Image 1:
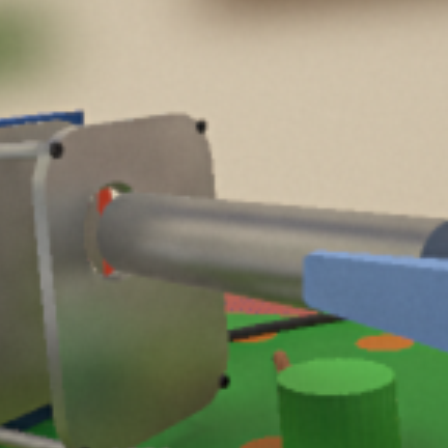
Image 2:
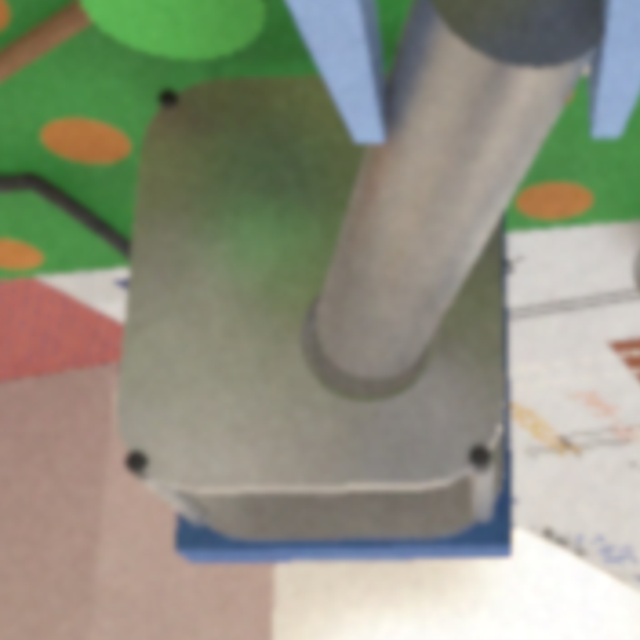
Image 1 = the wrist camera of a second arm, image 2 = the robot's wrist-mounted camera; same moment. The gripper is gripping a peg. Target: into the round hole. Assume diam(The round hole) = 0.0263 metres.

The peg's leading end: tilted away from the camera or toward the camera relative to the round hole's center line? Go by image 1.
Away

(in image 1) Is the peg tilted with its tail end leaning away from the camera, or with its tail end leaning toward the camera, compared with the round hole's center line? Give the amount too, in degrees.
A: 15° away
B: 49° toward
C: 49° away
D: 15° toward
D

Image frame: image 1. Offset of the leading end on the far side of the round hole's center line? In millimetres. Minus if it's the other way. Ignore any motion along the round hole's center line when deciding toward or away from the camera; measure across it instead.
-1

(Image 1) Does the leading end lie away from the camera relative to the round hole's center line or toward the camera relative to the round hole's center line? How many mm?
Toward, 1 mm

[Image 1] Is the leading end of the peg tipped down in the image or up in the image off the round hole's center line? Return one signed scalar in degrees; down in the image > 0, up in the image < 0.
-4
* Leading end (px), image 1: (130, 232)
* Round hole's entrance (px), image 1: (116, 231)
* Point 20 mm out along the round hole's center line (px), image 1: (170, 233)
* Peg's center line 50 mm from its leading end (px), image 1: (246, 249)
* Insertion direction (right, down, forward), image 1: [-0.77, 0.05, 0.63]
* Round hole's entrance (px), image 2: (369, 335)
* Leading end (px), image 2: (372, 325)
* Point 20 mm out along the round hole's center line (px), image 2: (358, 299)
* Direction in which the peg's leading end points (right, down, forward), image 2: [-0.23, 0.34, 0.91]
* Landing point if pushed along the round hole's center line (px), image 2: (375, 336)
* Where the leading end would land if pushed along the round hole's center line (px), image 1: (113, 231)
